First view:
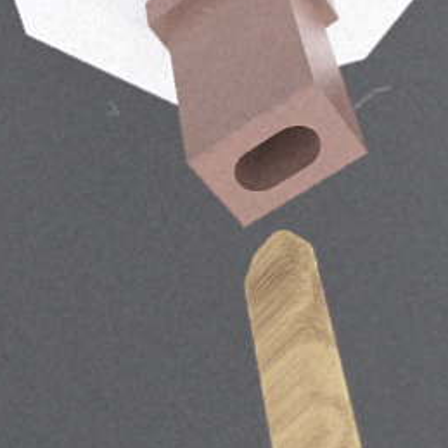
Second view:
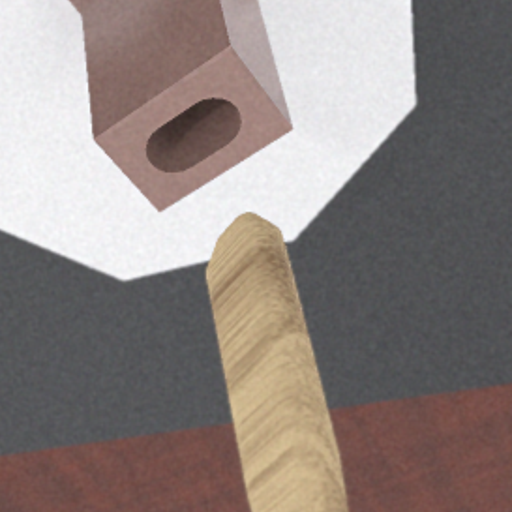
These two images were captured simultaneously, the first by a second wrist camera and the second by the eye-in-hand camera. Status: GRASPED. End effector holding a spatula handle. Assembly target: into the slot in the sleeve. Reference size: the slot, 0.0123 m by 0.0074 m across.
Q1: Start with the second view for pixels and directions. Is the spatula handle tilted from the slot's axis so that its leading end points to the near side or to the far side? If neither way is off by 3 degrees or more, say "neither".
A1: neither
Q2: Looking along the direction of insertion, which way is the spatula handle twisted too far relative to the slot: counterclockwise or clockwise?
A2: counterclockwise
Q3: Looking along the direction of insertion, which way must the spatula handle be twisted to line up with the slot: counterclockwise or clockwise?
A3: clockwise
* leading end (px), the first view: (274, 248)
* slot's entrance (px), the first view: (277, 159)
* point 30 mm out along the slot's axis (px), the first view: (314, 310)
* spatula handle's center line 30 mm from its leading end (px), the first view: (310, 426)
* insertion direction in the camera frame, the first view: [-0.01, -0.77, 0.64]
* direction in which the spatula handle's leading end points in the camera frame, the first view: [0.01, -0.76, 0.65]
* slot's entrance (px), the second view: (193, 136)
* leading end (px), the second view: (238, 232)
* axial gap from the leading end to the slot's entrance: 19 mm
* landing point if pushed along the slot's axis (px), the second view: (218, 135)
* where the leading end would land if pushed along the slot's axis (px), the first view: (254, 160)
